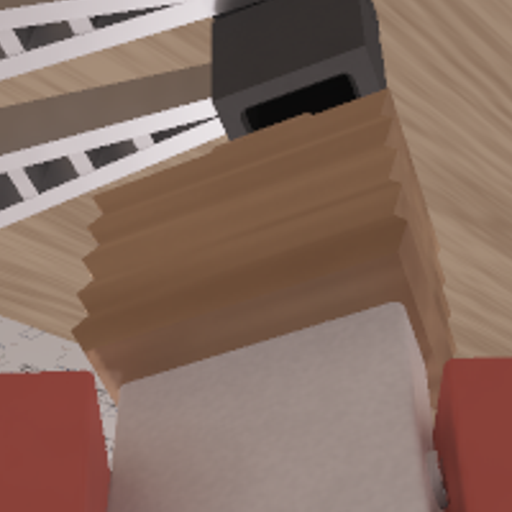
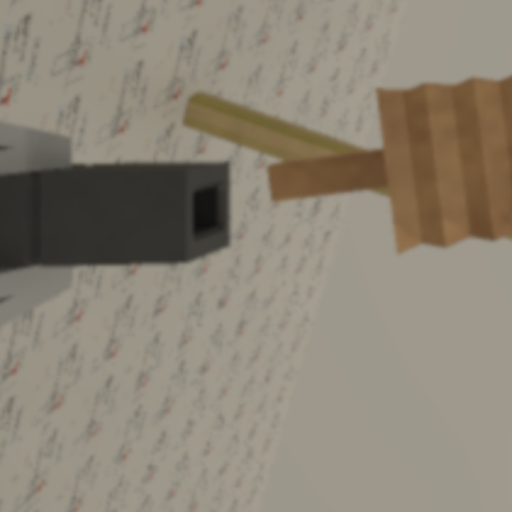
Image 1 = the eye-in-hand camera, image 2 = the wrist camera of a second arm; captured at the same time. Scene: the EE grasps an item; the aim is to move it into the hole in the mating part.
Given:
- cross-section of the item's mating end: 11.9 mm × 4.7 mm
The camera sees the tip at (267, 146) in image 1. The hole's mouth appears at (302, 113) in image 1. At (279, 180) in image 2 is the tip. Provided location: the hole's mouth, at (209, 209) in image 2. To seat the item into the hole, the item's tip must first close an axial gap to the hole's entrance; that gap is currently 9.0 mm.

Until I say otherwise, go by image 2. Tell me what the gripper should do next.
Swing the item's back end 7° down in the image, pivoting on its tip. Shift the item 3.5 mm down in the image and 3.5 mm away from the camera. Then push it straight in.
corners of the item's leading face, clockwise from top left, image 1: (212, 147), (309, 112), (322, 146), (227, 180)
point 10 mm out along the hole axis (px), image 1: (306, 168)
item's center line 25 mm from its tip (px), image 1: (268, 281)
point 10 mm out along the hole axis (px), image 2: (293, 208)
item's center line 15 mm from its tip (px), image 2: (404, 164)
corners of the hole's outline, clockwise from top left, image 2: (194, 192), (223, 184), (223, 226), (194, 236)
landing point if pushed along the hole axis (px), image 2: (201, 181)
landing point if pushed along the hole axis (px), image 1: (265, 97)
